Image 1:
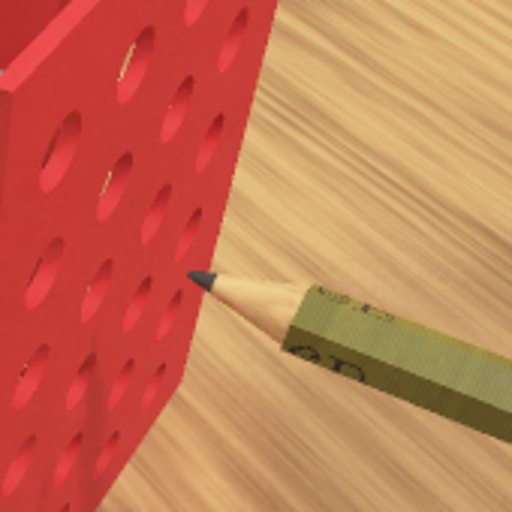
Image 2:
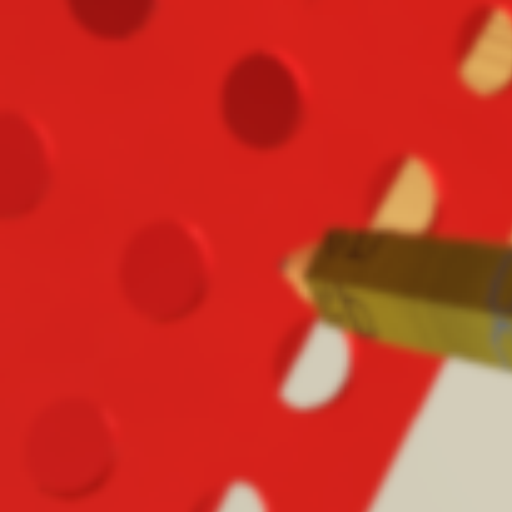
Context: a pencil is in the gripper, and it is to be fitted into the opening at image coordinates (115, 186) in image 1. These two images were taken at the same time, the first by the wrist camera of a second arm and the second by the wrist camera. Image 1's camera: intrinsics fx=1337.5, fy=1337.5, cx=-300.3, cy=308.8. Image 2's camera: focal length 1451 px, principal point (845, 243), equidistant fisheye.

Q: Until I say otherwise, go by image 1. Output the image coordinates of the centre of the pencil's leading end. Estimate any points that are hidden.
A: (188, 273)
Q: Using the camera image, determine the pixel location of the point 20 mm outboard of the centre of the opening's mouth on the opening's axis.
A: (272, 244)
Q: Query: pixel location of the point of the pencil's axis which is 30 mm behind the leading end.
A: (445, 375)
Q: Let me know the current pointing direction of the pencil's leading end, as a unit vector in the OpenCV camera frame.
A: [-0.81, -0.40, 0.44]
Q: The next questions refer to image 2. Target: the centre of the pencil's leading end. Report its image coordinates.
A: (284, 264)
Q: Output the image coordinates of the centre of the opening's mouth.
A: (167, 271)
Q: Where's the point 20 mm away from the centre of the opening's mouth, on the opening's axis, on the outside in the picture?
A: (249, 301)
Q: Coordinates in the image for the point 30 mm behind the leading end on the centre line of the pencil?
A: (459, 296)
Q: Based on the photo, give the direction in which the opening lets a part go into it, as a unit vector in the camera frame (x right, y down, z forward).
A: [-0.72, -0.11, 0.68]
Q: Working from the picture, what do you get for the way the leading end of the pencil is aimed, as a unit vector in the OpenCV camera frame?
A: [-0.72, -0.06, 0.69]
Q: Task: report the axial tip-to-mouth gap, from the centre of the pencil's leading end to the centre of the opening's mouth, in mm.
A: 12.5 mm
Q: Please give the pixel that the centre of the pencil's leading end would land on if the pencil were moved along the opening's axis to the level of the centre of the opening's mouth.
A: (230, 248)
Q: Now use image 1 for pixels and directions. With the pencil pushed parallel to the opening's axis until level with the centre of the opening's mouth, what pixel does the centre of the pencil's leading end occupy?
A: (93, 236)
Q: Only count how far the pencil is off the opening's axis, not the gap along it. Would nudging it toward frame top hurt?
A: No
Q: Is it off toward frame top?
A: No
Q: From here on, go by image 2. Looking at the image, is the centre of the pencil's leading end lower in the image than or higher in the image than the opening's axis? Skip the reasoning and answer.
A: Higher
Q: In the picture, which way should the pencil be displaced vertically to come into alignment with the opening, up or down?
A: Down
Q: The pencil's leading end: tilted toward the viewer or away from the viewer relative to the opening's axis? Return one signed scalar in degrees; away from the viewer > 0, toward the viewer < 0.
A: +1
